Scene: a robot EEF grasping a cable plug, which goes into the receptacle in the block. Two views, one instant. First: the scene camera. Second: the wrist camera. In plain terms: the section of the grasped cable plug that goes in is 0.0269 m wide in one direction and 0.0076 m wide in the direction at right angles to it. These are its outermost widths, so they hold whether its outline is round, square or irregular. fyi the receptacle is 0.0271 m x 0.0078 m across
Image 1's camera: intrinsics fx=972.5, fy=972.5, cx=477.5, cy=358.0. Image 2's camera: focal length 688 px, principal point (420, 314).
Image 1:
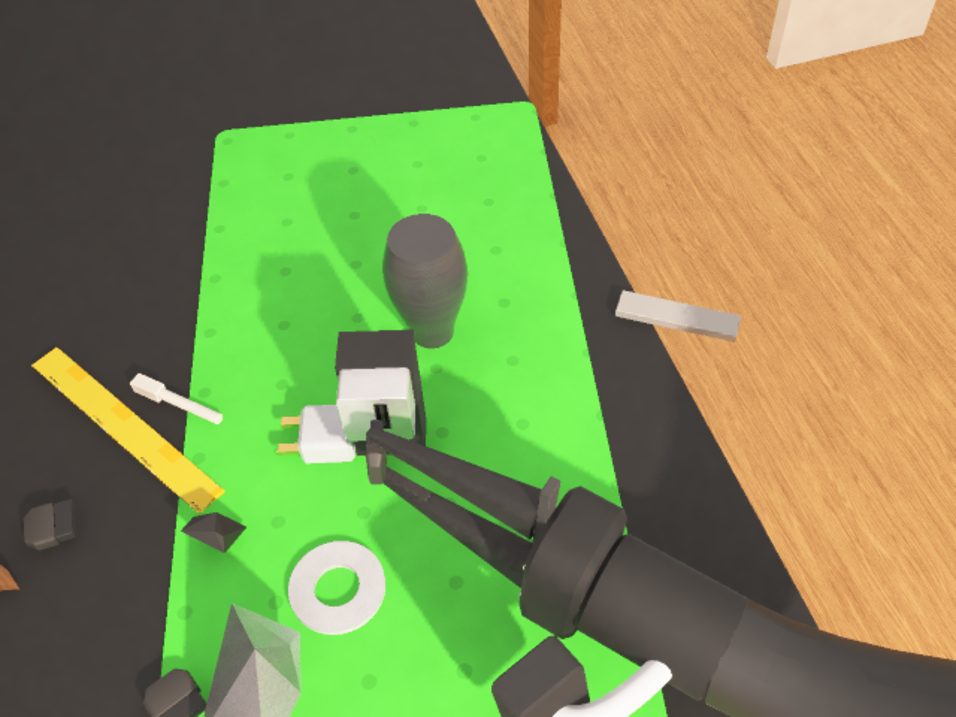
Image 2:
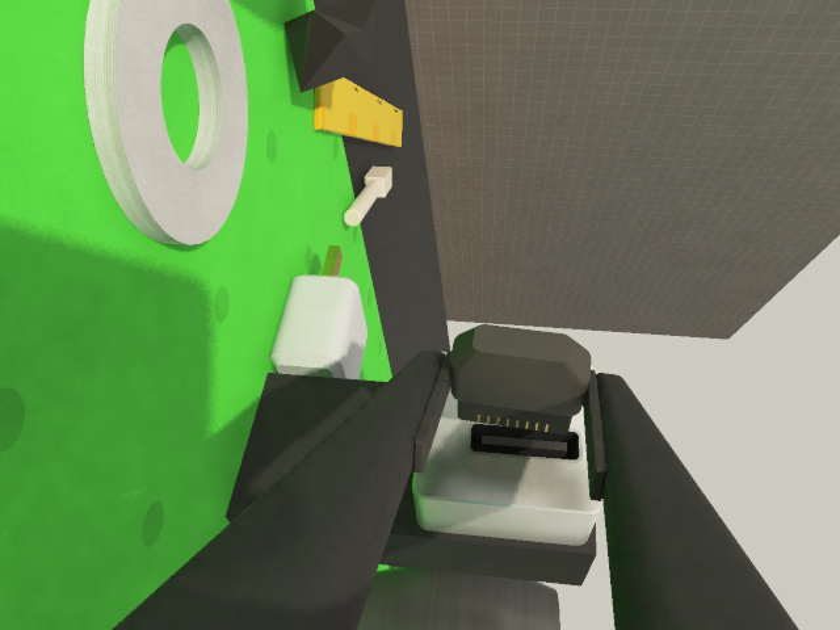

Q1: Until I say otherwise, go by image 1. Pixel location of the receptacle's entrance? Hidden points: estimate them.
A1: (382, 416)

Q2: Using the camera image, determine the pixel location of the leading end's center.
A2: (378, 432)

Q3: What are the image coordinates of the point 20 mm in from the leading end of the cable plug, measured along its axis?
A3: (376, 460)

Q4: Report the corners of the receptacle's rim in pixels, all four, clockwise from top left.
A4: (373, 403), (386, 403), (391, 428), (378, 429)

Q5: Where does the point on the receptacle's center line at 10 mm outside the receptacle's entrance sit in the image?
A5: (381, 430)

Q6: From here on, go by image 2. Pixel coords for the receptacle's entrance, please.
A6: (524, 441)

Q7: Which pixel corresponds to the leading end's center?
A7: (513, 413)

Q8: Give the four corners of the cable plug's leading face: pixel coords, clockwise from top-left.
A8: (461, 393), (570, 408), (568, 435), (456, 419)

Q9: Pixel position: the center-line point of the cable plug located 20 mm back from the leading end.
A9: (519, 369)

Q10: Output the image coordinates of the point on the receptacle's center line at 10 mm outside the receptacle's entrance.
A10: (527, 422)

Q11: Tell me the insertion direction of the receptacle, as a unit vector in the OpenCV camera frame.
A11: [0.05, 0.60, 0.80]

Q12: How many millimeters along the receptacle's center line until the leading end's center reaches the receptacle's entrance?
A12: 9 mm

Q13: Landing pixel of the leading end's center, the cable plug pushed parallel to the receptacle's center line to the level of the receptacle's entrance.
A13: (511, 431)

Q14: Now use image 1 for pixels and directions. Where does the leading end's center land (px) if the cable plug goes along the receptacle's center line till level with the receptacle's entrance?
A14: (378, 419)

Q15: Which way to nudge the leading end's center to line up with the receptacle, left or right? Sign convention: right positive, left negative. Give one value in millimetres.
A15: 2

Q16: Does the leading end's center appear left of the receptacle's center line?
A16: yes

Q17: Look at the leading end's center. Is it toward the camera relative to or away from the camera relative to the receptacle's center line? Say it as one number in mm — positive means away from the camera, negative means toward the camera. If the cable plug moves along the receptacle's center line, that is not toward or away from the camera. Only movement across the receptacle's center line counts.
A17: 4

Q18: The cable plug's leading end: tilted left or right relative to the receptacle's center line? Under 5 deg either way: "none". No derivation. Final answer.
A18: none

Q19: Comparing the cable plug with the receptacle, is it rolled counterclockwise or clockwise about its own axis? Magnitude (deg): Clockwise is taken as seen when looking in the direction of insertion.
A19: 4 deg clockwise

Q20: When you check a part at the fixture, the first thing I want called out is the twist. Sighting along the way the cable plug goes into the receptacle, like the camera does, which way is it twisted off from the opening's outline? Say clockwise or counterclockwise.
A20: clockwise

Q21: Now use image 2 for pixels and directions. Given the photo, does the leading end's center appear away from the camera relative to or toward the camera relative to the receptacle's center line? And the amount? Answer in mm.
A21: 2 mm away

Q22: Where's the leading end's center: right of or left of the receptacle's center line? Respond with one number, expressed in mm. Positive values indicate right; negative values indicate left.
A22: -4

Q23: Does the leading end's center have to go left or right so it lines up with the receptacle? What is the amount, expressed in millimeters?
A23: 4 mm right
